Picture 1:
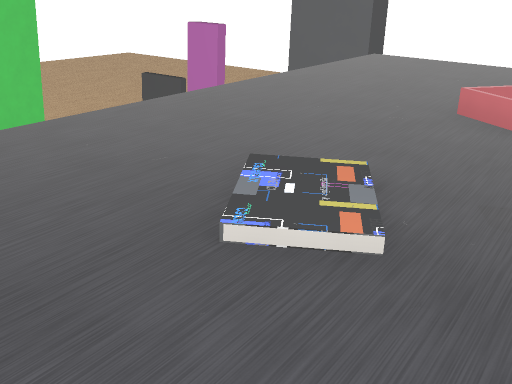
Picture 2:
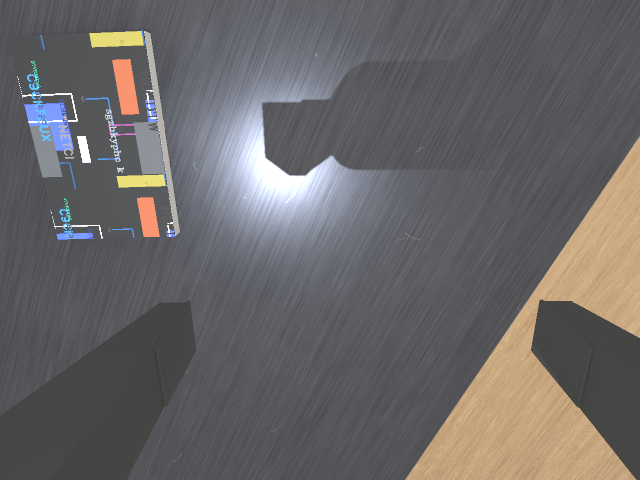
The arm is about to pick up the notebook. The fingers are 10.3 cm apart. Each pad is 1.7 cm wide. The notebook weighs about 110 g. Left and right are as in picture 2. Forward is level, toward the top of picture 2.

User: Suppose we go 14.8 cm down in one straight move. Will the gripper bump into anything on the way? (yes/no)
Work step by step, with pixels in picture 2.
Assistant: Path of the gripper's tip: [362, 325] to [344, 207]
Height above the table: 18.9 cm to 4.1 cm
Nothing is in the way.
Answer: no
